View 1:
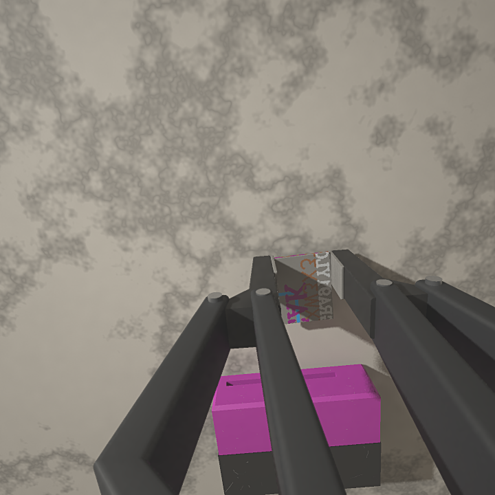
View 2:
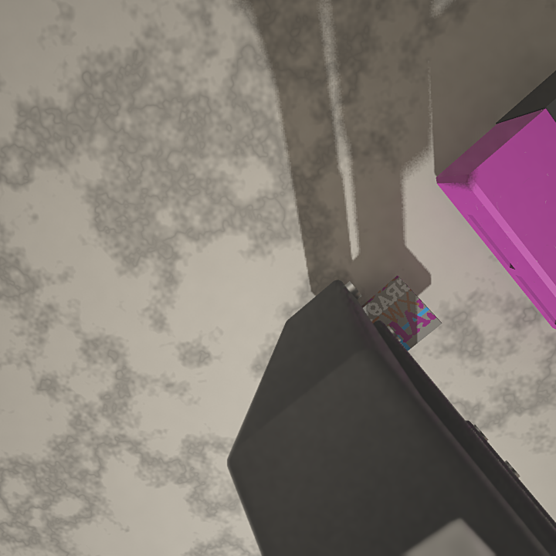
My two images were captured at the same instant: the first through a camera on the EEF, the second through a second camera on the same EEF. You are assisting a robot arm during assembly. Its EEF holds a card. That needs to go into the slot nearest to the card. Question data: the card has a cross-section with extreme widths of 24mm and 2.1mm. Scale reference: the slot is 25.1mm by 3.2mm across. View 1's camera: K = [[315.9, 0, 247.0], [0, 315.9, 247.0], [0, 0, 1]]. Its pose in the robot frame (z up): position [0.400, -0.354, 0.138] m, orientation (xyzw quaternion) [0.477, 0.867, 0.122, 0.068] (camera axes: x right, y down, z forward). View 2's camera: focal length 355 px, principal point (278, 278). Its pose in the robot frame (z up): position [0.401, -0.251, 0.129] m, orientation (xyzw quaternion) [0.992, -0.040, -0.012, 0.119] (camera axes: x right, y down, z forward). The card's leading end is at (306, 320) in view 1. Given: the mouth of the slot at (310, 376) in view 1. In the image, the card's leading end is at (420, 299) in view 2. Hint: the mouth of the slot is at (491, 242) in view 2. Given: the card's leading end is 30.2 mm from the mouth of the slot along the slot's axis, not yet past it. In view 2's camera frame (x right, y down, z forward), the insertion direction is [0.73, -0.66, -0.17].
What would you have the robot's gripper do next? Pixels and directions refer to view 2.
It's lined up and straight, so slide it straight in.
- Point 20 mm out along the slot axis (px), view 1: (308, 340)
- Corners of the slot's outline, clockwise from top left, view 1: (284, 376), (335, 372), (337, 376), (284, 381)
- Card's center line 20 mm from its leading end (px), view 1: (303, 280)
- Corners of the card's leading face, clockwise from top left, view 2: (397, 275), (399, 276), (442, 323), (439, 321)
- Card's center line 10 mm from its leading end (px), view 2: (398, 317)
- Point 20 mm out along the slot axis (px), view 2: (443, 280)
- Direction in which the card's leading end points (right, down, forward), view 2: [0.72, -0.67, -0.19]
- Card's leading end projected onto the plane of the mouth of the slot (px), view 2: (490, 242)
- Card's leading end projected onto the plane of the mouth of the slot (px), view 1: (310, 375)
